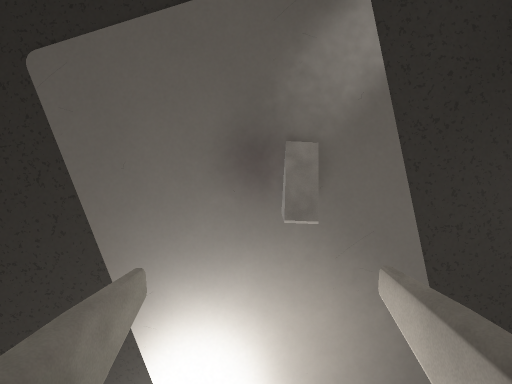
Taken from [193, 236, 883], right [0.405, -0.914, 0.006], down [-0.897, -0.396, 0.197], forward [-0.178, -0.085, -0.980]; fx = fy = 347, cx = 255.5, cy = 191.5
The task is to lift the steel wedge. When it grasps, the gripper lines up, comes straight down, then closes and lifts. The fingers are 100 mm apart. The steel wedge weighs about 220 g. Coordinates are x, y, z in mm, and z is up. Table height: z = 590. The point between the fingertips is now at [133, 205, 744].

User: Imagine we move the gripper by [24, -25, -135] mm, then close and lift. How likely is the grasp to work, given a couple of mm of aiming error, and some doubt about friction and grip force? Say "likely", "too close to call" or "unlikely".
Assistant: likely

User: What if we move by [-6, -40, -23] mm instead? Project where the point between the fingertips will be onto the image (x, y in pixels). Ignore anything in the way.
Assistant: [327, 300]

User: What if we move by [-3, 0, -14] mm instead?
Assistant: [259, 272]
